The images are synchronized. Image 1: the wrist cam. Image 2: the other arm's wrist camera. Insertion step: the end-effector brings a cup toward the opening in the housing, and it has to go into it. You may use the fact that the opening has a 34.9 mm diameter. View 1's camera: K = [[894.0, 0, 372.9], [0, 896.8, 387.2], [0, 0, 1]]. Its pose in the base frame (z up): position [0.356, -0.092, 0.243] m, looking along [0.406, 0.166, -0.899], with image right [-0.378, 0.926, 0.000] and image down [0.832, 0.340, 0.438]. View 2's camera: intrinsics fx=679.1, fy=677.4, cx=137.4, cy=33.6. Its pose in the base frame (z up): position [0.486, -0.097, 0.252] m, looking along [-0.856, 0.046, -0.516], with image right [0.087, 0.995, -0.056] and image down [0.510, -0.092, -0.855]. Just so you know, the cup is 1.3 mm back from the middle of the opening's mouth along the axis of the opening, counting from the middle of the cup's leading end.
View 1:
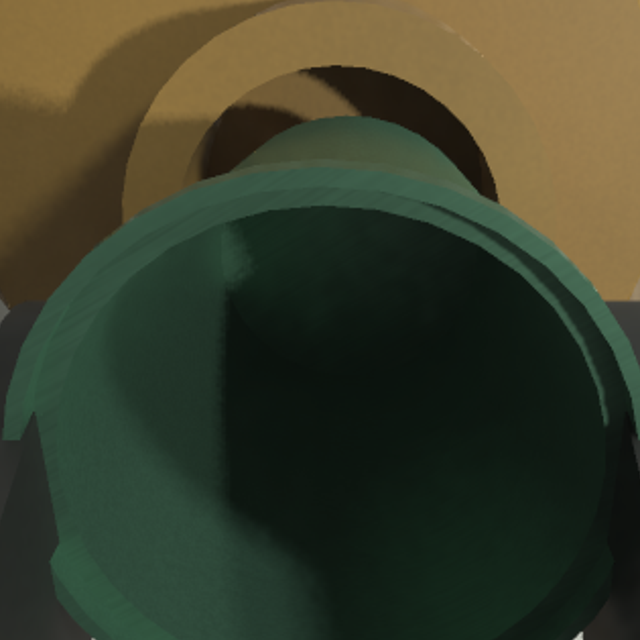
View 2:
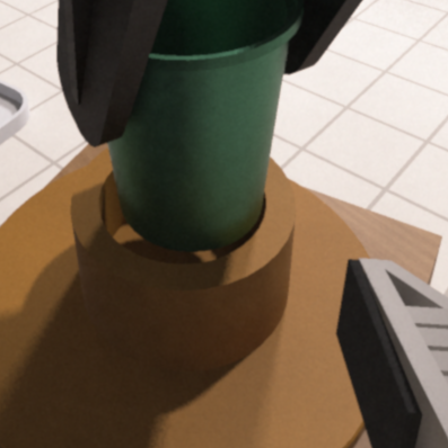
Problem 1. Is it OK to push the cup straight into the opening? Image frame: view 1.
Yes. It's lined up and straight, so push it straight in.
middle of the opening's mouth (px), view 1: (339, 236)
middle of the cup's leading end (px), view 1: (349, 256)
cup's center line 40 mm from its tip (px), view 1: (334, 438)
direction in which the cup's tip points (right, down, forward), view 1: [0.00, -0.44, 0.90]
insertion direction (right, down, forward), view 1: [0.00, -0.44, 0.90]
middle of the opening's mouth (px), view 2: (181, 197)
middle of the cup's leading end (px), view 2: (190, 196)
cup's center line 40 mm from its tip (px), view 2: (186, 30)
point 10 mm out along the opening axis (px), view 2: (180, 160)
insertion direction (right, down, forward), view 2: [0.06, 0.85, 0.52]
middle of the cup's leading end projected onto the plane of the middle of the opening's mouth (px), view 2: (190, 200)
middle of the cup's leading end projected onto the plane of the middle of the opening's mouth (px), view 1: (349, 252)
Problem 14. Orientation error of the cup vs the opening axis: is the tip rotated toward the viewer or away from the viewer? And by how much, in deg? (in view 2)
0 degrees
